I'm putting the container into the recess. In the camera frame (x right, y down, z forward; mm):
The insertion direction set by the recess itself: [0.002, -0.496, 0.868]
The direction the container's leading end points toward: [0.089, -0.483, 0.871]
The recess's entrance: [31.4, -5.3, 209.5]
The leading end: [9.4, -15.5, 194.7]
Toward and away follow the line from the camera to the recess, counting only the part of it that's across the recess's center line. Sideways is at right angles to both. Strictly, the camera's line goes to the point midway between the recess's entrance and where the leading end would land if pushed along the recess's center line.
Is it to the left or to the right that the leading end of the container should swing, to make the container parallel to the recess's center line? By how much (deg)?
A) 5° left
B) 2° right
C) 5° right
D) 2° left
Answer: A

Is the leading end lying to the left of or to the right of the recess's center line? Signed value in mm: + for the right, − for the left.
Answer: -18.1

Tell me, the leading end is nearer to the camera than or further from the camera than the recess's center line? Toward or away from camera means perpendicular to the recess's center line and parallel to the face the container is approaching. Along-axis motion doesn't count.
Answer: Nearer

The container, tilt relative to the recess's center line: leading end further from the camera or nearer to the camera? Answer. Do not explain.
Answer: Further
